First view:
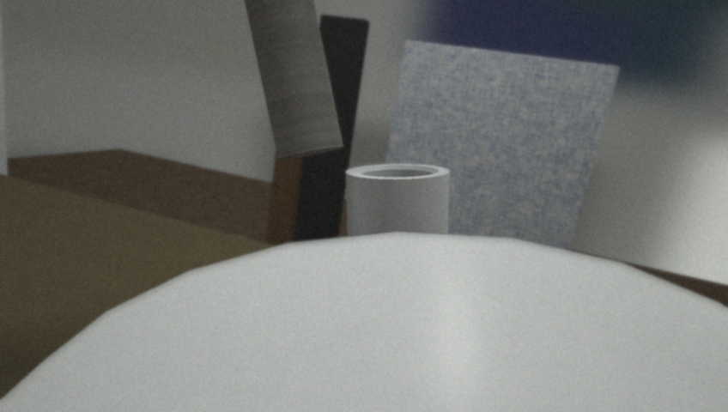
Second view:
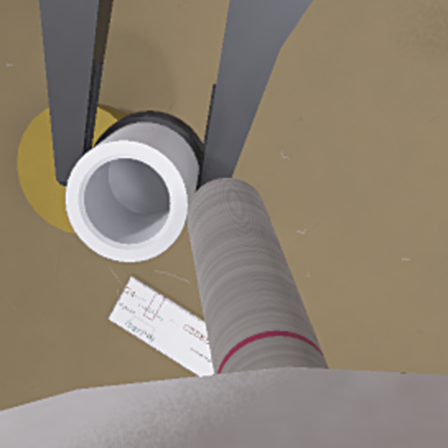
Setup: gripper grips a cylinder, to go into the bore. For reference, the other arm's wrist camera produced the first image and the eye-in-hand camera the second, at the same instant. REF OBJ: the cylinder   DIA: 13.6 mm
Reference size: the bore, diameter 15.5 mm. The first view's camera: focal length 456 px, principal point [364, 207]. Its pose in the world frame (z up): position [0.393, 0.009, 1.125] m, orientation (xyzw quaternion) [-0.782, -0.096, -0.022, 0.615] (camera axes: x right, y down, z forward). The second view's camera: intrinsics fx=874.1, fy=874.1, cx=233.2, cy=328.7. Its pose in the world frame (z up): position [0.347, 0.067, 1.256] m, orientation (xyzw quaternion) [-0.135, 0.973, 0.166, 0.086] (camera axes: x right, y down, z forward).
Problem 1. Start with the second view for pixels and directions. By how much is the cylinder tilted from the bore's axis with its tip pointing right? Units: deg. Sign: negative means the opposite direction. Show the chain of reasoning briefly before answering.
Tip at [226, 215]
30 mm back along its center line: [248, 295]
If it were straight, that would be at [214, 263]
The difference has a component of 34.0 px right
At about 7.09 px/mm, that's 34.0 / 7.09 = 4.8 mm
Its rear end leans asin(4.8 / 30) = 9° that way, so its tip points left
Final answer: -9
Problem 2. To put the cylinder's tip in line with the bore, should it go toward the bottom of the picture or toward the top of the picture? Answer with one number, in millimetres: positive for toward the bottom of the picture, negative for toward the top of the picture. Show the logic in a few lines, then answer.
Tip at [226, 215], bore at [126, 202]
Gap along the axis ≈ 4.1 mm
Pushed straight in, it lands at [227, 210]
Its miss has a component of 6.7 px toward the bottom of the picture
Scale that way ≈ 5.6 px/mm
Offset = 6.7 / 5.6 = 1.2 mm
Final answer: -1.2
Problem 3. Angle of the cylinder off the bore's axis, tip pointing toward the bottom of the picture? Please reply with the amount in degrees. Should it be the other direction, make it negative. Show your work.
Tip at [226, 215]
30 mm back along its center line: [248, 295]
If it were straight, that would be at [214, 263]
The difference has a component of 33.0 px toward the bottom of the picture
At about 6.8 px/mm, that's 33.0 / 6.8 = 4.9 mm
Its rear end leans asin(4.9 / 30) = 9° that way, so its tip points toward the top of the picture
Final answer: -9
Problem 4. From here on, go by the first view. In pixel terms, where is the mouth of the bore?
[397, 170]
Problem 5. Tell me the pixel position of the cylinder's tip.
[310, 153]
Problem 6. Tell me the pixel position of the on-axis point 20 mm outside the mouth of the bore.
[397, 71]
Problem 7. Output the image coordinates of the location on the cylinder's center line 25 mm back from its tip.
[285, 31]
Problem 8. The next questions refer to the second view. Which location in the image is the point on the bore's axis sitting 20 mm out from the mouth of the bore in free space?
[105, 229]
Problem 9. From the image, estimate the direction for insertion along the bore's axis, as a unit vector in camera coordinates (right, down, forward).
[0.05, -0.35, 0.94]
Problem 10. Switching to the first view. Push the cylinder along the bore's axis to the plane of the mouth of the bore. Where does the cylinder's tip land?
[311, 172]
